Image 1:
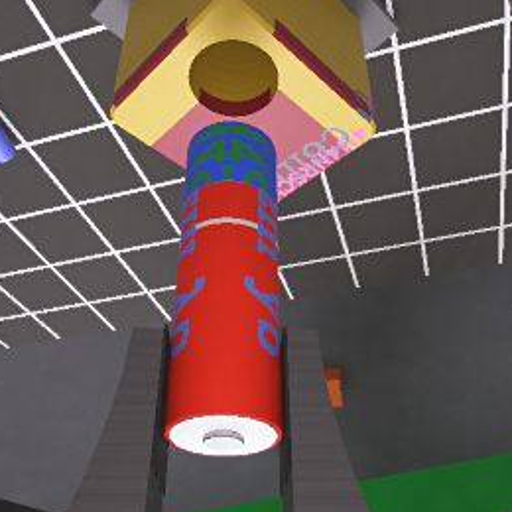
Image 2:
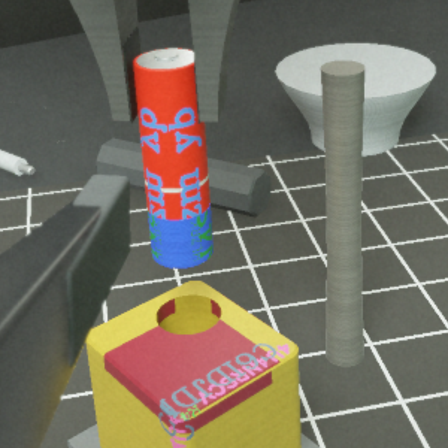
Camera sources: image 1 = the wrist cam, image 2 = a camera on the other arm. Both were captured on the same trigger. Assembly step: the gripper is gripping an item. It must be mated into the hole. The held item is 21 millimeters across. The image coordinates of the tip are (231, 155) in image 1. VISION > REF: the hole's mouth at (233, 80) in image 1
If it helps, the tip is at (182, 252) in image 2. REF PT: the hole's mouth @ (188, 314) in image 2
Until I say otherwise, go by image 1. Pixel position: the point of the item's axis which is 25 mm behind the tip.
(229, 237)

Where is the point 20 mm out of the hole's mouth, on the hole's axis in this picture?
(232, 134)

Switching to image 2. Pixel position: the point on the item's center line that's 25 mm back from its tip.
(177, 187)

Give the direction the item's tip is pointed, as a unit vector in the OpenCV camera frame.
[0.05, 0.93, 0.36]

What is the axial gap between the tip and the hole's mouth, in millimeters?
26 mm

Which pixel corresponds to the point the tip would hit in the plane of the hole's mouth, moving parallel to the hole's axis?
(188, 315)

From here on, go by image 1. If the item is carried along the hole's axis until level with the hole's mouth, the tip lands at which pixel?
(233, 83)

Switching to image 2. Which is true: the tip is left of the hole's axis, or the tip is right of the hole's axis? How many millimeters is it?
0 mm
